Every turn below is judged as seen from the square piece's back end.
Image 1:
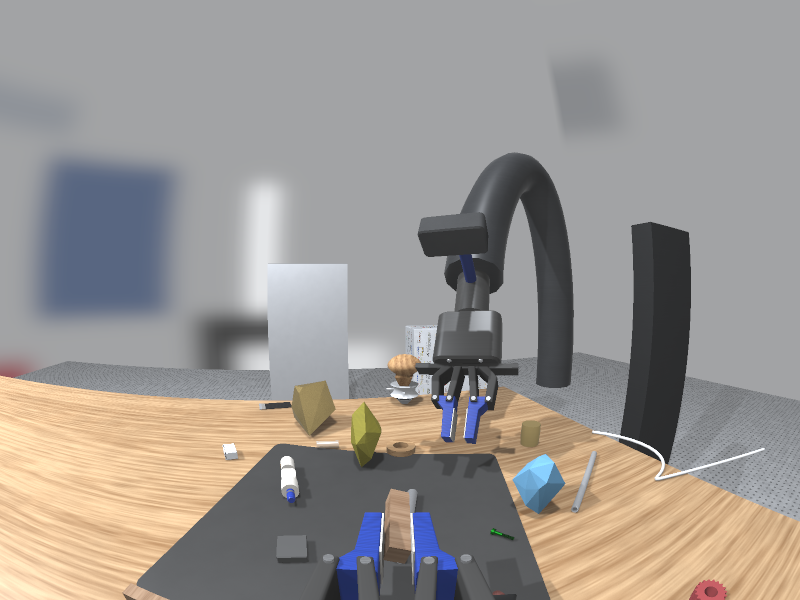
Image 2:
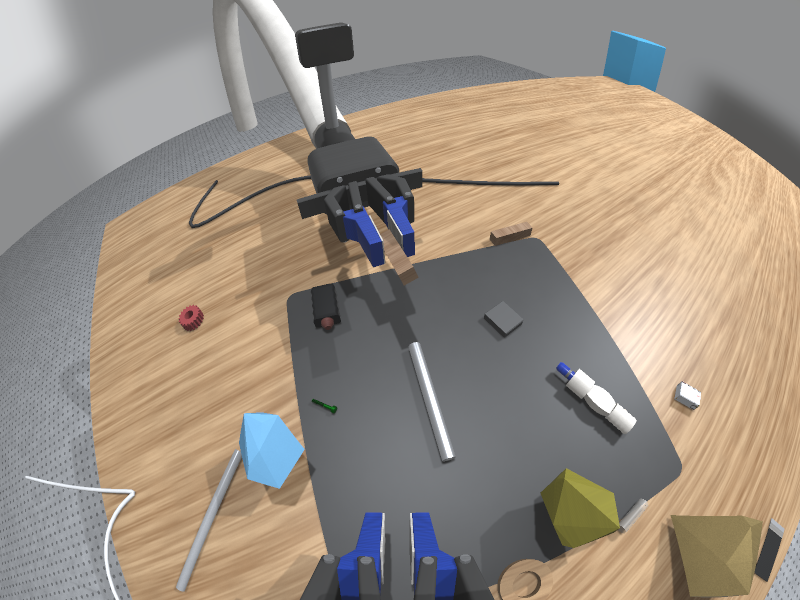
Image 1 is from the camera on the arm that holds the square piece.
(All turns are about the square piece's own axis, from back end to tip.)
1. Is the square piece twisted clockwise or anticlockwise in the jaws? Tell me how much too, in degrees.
17 degrees clockwise
